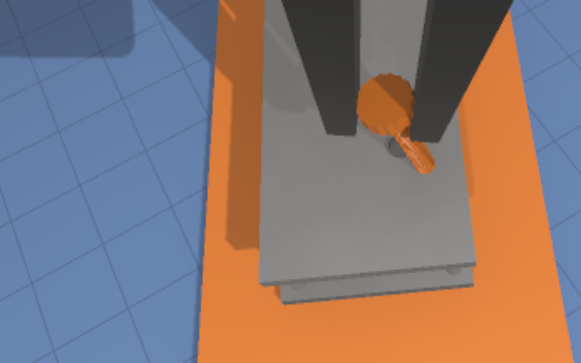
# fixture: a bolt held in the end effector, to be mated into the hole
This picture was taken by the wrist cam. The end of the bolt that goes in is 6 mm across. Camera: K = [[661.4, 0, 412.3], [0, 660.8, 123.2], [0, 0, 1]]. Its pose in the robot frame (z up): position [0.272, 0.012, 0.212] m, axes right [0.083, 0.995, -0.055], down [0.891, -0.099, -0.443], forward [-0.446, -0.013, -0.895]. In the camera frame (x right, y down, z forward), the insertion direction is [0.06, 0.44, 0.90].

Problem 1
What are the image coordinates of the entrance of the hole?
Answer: (400, 143)
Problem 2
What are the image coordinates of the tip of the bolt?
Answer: (425, 165)
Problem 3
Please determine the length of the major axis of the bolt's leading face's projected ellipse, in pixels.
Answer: 20 px
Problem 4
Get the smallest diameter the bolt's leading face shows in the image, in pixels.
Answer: 18 px
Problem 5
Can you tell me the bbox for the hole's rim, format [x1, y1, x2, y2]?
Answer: [388, 131, 413, 154]
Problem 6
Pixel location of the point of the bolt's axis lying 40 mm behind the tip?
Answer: (384, 101)
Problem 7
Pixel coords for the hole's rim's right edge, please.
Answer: (412, 141)
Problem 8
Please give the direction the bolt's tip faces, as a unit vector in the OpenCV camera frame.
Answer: [0.26, 0.43, 0.87]
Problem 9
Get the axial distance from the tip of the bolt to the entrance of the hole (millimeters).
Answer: 0.7 mm
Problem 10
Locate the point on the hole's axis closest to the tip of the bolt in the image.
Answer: (400, 142)
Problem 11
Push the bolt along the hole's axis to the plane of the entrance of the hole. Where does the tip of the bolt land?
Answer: (425, 166)
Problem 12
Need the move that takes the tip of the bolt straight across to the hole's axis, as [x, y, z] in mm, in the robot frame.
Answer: [-8.0, -6.7, 0.0]
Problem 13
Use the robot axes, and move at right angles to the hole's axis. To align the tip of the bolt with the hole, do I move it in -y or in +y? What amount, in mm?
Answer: -y, 6.7 mm
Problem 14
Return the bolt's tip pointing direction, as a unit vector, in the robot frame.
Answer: [0.02, 0.20, -0.98]
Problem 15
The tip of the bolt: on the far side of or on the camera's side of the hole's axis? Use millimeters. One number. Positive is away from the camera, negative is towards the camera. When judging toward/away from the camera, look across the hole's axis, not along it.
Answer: -8.3
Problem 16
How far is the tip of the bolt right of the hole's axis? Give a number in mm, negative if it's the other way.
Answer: 6.3
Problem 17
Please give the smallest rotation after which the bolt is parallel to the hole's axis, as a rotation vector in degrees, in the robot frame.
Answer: [-12, 1, 0]
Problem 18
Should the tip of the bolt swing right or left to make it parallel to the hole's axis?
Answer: left
